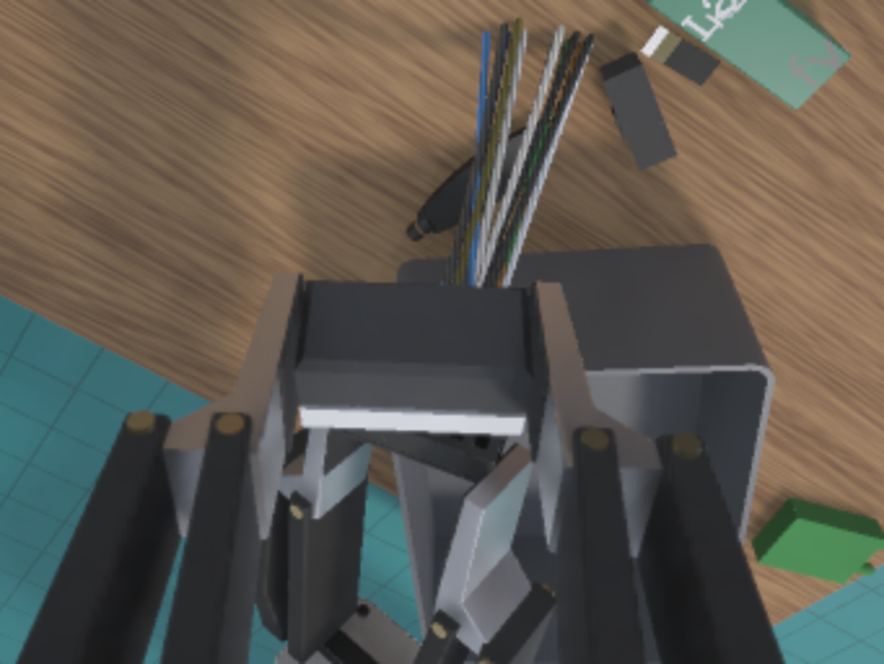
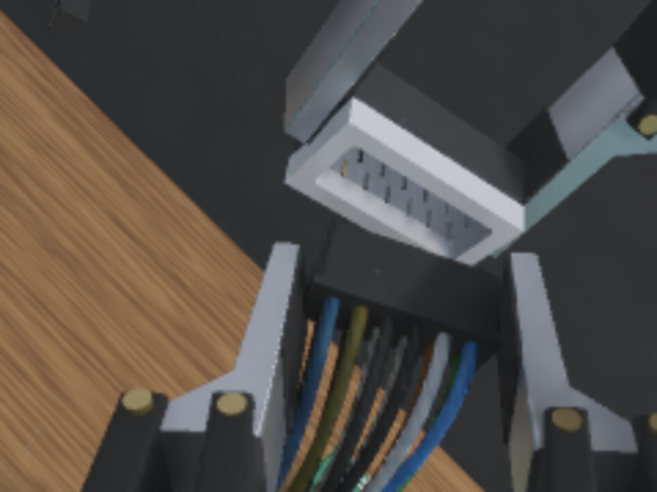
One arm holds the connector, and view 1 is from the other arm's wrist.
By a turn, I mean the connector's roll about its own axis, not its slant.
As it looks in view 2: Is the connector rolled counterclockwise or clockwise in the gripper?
Clockwise

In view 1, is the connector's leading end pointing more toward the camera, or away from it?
Toward

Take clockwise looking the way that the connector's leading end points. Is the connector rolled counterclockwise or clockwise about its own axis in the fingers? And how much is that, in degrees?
19 deg clockwise

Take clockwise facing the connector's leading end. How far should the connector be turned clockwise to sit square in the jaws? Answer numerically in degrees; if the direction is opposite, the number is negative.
+19
